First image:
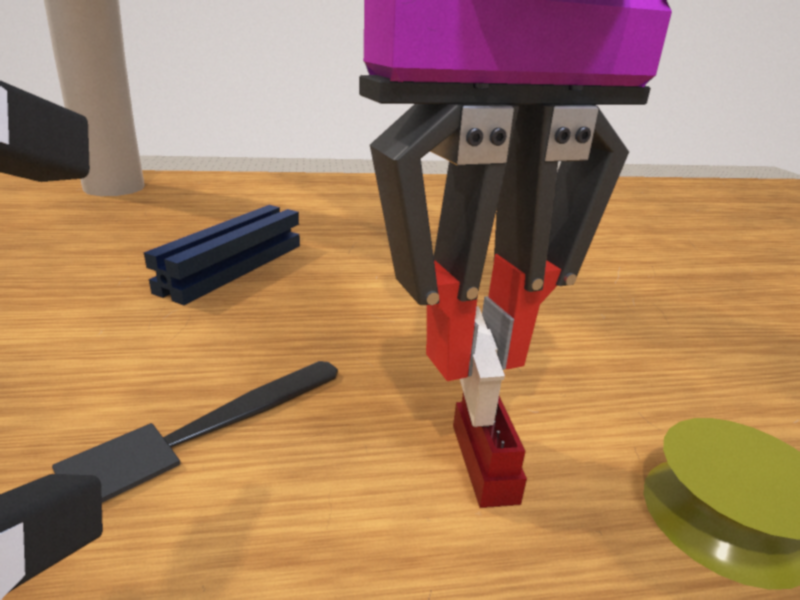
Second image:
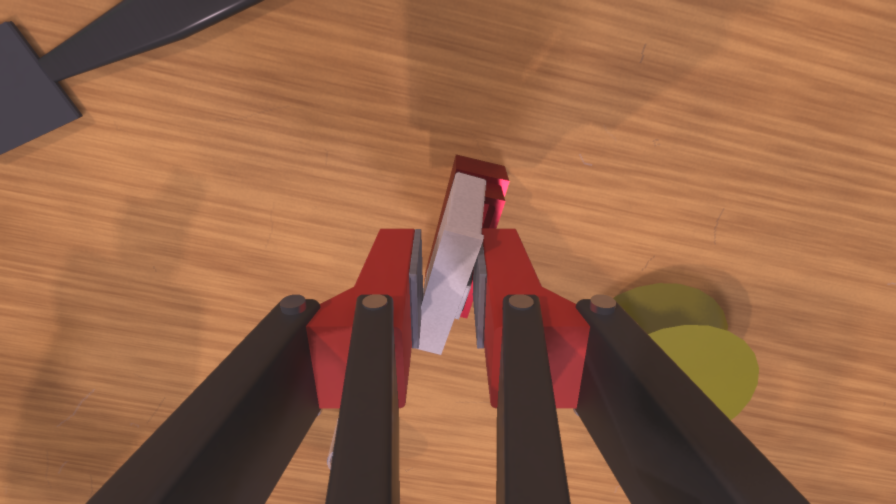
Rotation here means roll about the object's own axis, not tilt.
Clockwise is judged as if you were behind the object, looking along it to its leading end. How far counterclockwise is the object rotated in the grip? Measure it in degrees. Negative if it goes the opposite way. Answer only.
-13.9
